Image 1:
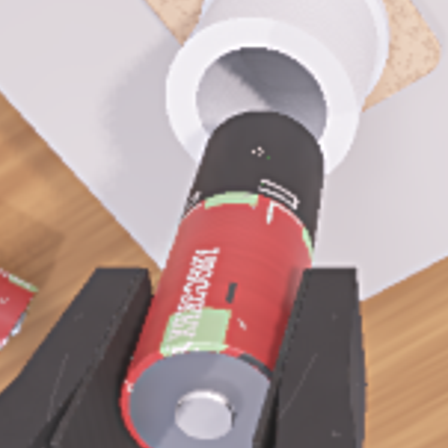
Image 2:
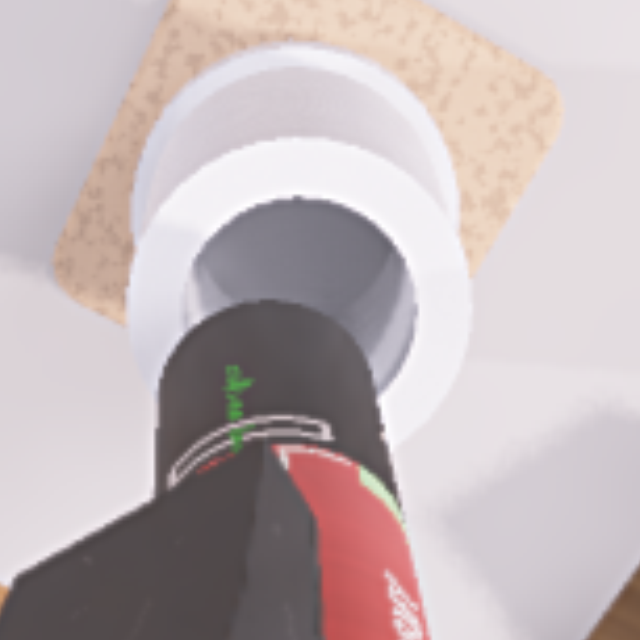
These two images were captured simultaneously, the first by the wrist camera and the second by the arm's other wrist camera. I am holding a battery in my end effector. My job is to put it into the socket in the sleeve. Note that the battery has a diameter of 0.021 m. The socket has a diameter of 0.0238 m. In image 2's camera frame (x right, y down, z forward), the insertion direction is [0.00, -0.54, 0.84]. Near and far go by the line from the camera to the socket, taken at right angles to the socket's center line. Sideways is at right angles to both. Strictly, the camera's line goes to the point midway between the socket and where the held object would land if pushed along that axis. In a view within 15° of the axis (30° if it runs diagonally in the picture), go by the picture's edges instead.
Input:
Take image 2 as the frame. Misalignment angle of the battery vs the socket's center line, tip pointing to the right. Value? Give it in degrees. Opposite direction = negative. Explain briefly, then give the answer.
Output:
Tip at [266, 403]
10 mm back along its center line: [270, 449]
If it were straight, that would be at [266, 442]
The difference has a component of 4.2 px to the right
At about 11.01 px/mm, that's 4.2 / 11.01 = 0.4 mm
Its rear end leans asin(0.4 / 10) = 2° that way, so its tip points to the left
So: -2

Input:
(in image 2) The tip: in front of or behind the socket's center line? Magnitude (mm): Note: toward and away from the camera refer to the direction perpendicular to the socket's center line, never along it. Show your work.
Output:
Image 2: tip at [266, 403], socket at [299, 316]
Image 1: tip at [264, 163], socket at [261, 108]
Let g be the gap along the axis, d the offset away from image 2's camera, and s the offset to the right in image 2
s ≈ -3.4 mm
In image 2 it looks 7.9 mm out along the axis: 0.31 g + 0.95 d + 0.03 s = 7.9
In image 1 it looks 8.7 mm out along the axis: 0.45 g + 0.02 d - 0.89 s = 8.7
Solving: g = 12.4 mm, d = 4.4 mm
So: 4.4 mm behind

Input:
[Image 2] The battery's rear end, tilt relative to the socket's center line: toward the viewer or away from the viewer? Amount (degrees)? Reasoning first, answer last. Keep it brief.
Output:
Tip at [266, 403]
10 mm back along its center line: [270, 449]
If it were straight, that would be at [266, 442]
The difference has a component of 7.1 px away from the viewer
At about 10.32 px/mm, that's 7.1 / 10.32 = 0.7 mm
Its rear end leans asin(0.7 / 10) = 4° that way, so its tip points toward the viewer
So: 4° away

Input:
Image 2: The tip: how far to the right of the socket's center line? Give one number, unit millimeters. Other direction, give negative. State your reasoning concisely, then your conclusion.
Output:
Tip at [266, 403], socket at [299, 316]
Gap along the axis ≈ 12.4 mm
Pushed straight in, it lands at [266, 360]
Its miss has a component of 33.4 px to the left
Scale that way ≈ 9.89 px/mm
Offset = 33.4 / 9.89 = 3.4 mm
So: -3.4

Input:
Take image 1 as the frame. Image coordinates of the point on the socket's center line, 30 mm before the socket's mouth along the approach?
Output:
[226, 184]

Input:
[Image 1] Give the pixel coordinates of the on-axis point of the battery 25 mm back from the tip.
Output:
[248, 234]

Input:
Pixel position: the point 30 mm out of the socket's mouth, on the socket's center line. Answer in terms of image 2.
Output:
[304, 426]

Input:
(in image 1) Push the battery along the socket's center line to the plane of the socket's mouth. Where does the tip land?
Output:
[277, 133]
